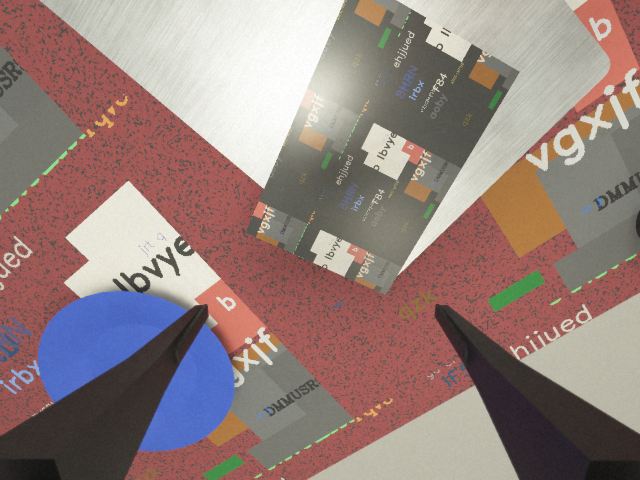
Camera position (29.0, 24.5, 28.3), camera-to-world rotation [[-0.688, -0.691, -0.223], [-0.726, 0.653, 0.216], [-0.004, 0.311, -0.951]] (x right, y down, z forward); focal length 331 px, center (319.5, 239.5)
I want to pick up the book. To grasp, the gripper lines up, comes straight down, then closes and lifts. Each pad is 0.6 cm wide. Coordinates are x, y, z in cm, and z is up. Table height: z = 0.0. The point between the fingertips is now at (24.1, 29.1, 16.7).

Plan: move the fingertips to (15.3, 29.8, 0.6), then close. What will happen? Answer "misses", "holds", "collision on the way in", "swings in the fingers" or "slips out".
slips out

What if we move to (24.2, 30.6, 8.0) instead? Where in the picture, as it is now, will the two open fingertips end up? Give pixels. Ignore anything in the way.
(235, 255) and (372, 255)

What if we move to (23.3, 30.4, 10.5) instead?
(239, 278) and (392, 278)
